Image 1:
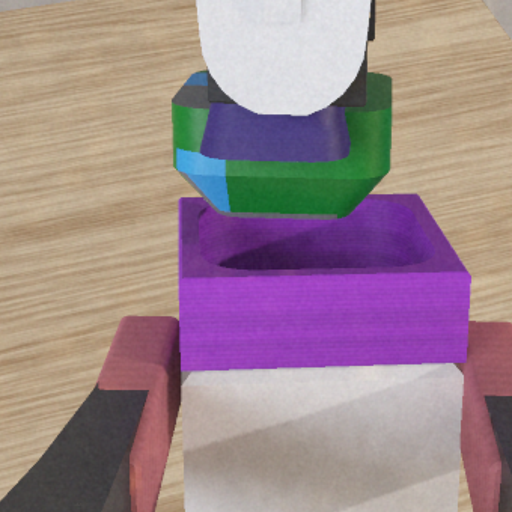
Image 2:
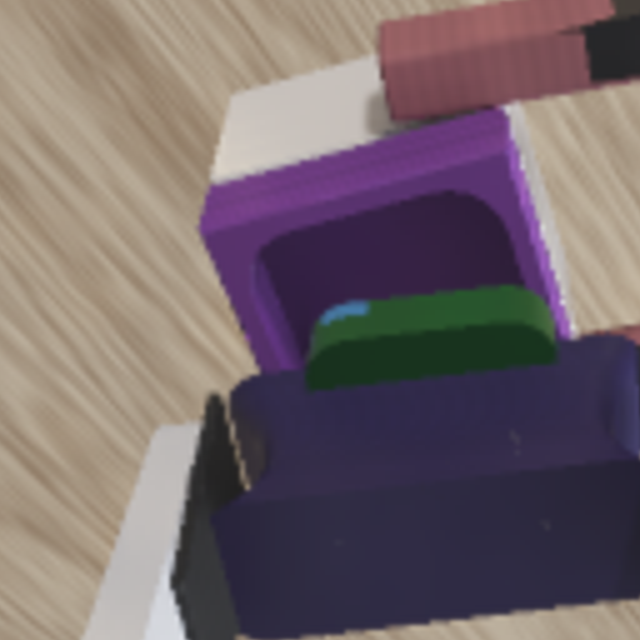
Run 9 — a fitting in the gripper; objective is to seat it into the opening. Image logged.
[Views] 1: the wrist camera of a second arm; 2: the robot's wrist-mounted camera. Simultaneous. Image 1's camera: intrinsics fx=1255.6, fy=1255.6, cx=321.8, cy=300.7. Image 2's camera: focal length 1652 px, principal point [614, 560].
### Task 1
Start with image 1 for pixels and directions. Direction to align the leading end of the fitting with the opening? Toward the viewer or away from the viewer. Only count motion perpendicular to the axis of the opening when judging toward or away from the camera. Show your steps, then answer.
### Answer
Image 1: leading end at [286, 199], opening at [312, 231]
Image 2: leading end at [443, 371], opening at [402, 328]
Let g be the gap along the axis, d the offset away from image 1's camera, and s the offset to the right in image 1
s ≈ -2.8 mm
In image 1 it looks 3.4 mm out along the axis: 0.95 g + 0.3 d = 3.4
In image 2 it looks 3.9 mm across the axis (right is positive): -0.97 d - 0.24 s = 3.9
Solving: g = 4.6 mm, d = -3.3 mm
Answer: Away
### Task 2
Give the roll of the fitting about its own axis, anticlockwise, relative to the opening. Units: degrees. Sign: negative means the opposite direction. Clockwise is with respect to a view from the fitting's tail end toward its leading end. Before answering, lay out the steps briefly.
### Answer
Across its leading end, its midline runs from [221, 197] to [352, 201]
Matched to the opening, that would run from [220, 200] to [351, 198]
So it's rolled about 9° clockwise
Answer: -9
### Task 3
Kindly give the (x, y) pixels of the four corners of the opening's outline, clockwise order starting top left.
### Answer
[197, 201], [404, 198], [444, 265], [201, 271]
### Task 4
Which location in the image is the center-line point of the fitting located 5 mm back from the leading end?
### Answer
[286, 153]
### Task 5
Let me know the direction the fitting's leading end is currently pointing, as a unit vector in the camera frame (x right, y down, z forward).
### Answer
[-0.01, 0.94, 0.35]
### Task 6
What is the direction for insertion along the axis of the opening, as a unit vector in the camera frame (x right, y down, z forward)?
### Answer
[-0.01, 0.93, 0.36]
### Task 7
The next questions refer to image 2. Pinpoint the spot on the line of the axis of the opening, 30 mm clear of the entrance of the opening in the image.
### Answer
[398, 505]
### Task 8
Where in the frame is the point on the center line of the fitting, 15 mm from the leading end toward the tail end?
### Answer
[444, 457]
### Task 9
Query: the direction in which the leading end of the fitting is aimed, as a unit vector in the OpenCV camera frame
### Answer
[-0.09, -0.60, 0.80]
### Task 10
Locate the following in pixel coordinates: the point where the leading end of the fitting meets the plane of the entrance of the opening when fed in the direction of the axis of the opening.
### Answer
[443, 347]
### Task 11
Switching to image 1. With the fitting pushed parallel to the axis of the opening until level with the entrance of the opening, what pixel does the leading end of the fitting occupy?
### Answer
[286, 240]
